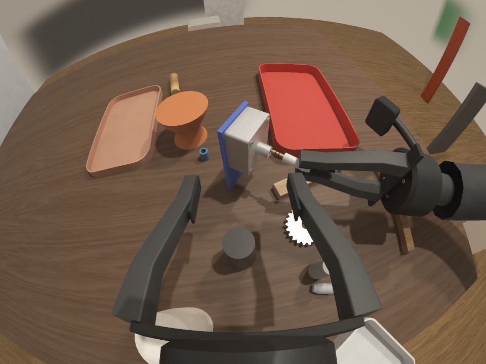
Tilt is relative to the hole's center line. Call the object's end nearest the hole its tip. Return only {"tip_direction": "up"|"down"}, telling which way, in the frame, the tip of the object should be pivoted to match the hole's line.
{"tip_direction": "down"}
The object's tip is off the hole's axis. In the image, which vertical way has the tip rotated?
Up
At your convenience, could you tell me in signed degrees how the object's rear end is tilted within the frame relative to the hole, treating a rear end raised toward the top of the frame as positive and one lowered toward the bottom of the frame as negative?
-2.4°
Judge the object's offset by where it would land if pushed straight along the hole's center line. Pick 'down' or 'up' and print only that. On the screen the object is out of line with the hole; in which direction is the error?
up
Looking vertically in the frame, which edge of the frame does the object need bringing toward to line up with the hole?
The bottom edge
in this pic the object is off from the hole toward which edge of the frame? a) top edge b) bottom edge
a
